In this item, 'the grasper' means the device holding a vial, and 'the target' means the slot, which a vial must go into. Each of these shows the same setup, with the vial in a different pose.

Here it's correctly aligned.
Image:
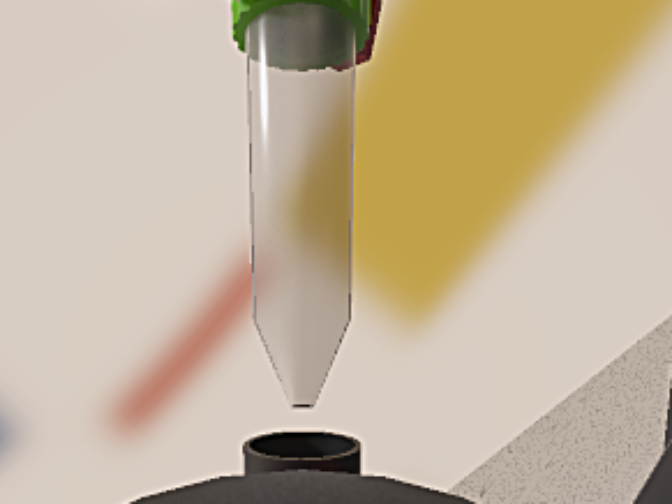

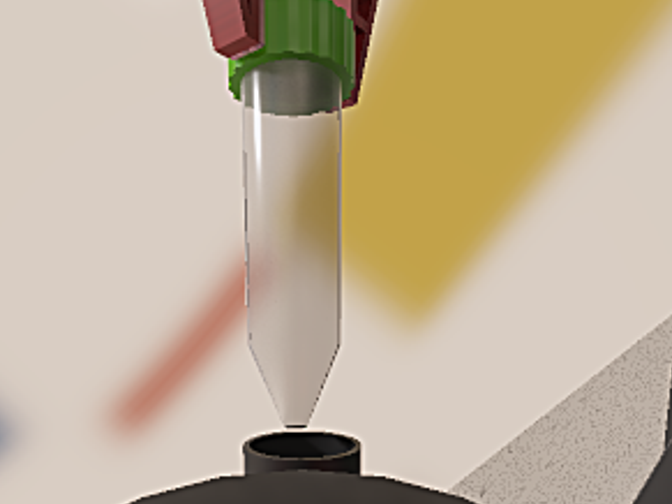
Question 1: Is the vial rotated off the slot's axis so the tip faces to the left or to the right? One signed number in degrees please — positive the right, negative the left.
0

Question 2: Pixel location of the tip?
(295, 426)

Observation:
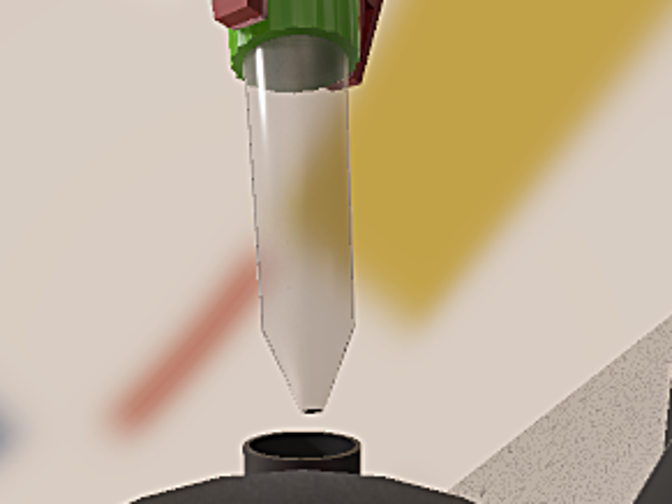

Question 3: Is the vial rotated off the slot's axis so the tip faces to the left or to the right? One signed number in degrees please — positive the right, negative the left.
3

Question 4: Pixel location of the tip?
(312, 411)

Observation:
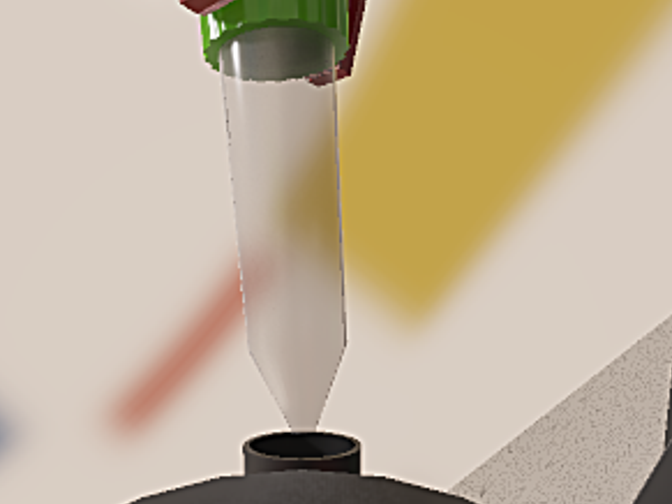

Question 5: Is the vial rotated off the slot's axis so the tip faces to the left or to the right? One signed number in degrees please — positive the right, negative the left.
4

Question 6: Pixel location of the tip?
(303, 430)

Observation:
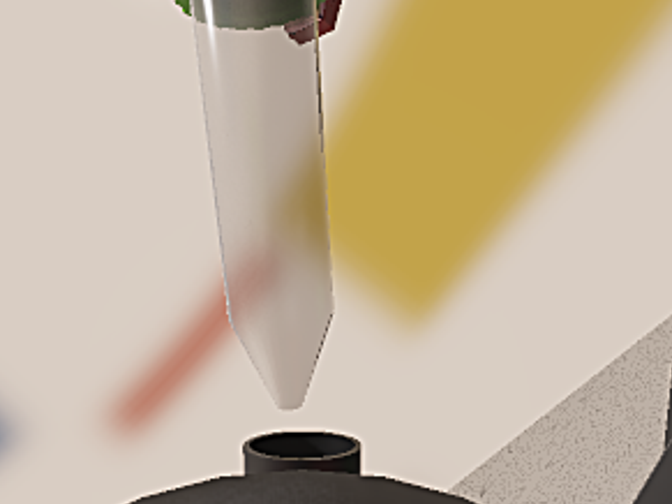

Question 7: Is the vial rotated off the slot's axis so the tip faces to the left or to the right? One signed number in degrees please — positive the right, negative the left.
4

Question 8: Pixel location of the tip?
(289, 406)

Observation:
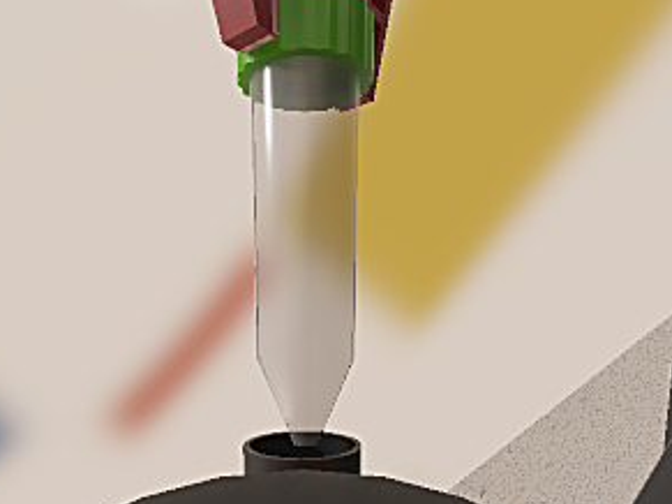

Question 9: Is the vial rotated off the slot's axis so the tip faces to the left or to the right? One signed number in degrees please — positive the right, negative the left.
0

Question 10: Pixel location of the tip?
(305, 443)

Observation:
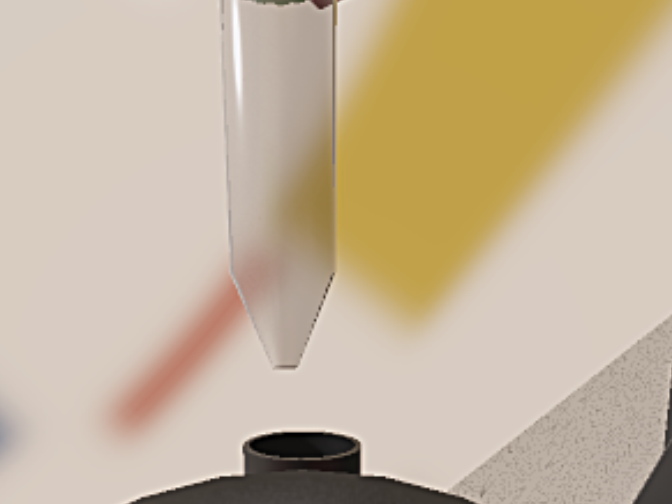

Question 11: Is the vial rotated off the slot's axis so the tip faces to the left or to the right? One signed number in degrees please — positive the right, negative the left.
0

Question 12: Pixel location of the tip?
(284, 367)

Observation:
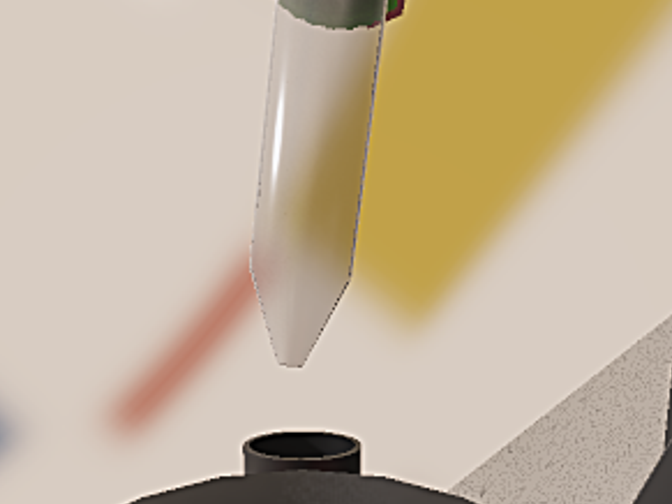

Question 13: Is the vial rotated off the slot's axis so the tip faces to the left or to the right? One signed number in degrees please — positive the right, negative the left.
-7

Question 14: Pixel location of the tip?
(289, 365)
